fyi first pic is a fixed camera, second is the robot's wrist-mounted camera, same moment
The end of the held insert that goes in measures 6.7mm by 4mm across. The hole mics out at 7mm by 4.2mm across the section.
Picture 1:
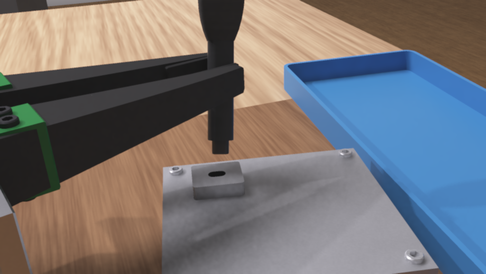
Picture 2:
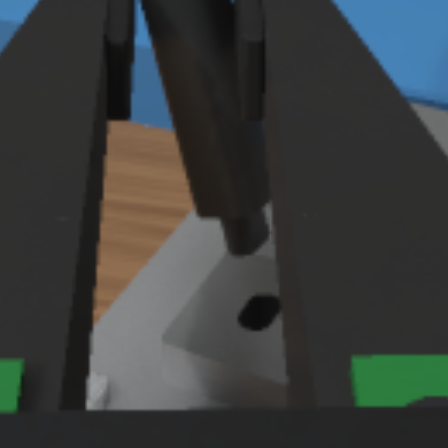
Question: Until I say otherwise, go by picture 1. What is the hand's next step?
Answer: Tilt the held insert's upper end 4.1° left and 18.5° closer to the camera, pivoting on its bottom. Move the held insert 2.0 mm left and 2.6 mm closer to the camera. Then slide it straight in.
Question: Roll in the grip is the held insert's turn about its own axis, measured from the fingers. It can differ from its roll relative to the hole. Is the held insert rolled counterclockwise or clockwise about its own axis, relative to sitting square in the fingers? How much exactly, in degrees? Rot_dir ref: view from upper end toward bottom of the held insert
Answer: Clockwise, 29.4°
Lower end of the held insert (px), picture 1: (220, 153)
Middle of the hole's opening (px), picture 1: (216, 173)
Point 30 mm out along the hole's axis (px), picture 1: (211, 104)
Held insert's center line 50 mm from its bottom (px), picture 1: (220, 24)
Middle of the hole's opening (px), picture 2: (260, 311)
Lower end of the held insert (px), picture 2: (249, 244)
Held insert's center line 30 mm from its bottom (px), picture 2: (188, 8)
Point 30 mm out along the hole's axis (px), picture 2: (263, 95)
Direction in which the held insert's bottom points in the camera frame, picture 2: [0.24, 0.96, 0.17]
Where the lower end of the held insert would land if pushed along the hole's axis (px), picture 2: (248, 295)
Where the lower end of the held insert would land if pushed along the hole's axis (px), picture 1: (221, 170)
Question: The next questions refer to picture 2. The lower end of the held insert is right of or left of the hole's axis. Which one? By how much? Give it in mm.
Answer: Left, 1.4 mm
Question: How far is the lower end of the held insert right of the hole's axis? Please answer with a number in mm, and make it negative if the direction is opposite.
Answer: -1.4
